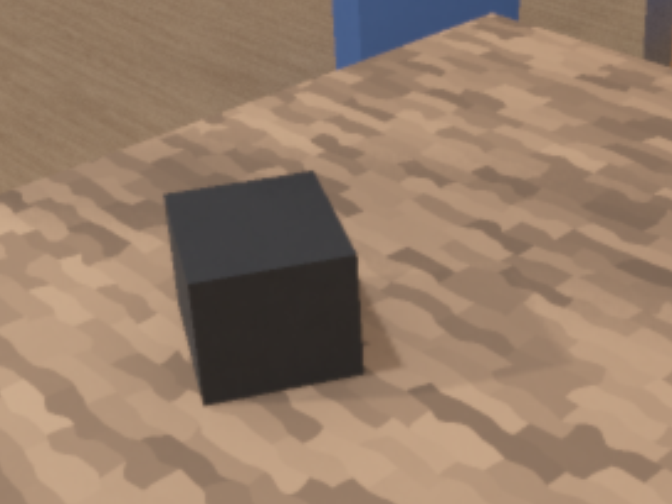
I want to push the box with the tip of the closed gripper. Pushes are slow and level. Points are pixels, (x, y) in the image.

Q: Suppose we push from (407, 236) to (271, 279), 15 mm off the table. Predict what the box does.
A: It slides, and turns counterclockwise by about 45° (seen from above).
